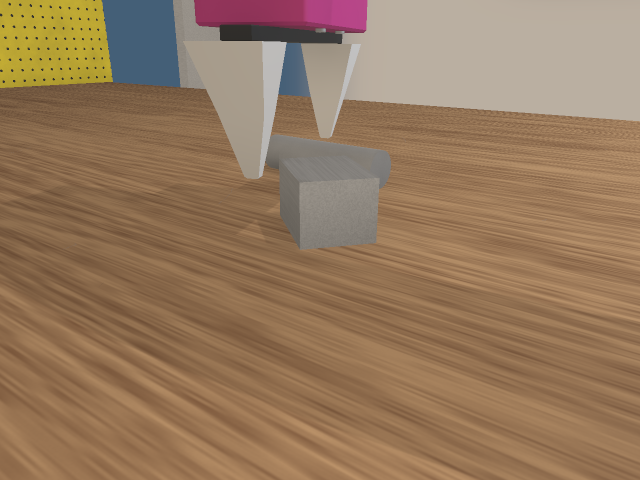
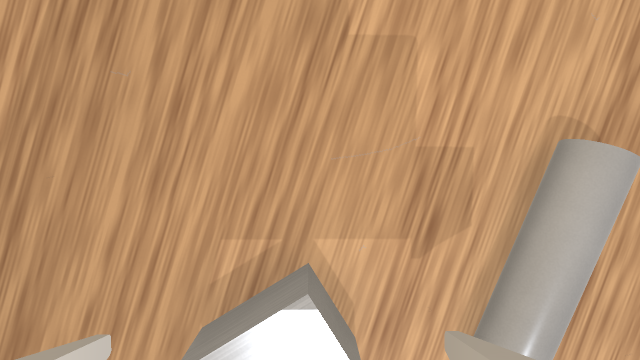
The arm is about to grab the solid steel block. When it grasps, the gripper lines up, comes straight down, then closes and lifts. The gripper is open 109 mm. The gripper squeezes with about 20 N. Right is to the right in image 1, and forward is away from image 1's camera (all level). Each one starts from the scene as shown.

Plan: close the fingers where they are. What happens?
The fingers miss it, and close on air.

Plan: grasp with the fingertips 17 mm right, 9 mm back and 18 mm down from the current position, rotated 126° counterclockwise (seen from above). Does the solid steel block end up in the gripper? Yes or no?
Yes

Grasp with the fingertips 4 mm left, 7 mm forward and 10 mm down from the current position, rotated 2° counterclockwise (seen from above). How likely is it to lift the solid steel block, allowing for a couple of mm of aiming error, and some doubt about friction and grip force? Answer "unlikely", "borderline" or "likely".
unlikely

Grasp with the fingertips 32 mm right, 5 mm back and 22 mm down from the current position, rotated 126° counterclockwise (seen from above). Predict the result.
It's held firmly, and lifts cleanly.

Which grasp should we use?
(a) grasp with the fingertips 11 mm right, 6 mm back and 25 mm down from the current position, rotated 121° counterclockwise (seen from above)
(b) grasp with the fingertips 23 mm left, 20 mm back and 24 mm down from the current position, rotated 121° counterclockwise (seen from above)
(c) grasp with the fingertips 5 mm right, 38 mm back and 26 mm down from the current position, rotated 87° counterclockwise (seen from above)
(a)

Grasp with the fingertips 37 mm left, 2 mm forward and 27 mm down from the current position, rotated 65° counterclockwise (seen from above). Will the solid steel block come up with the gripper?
No.
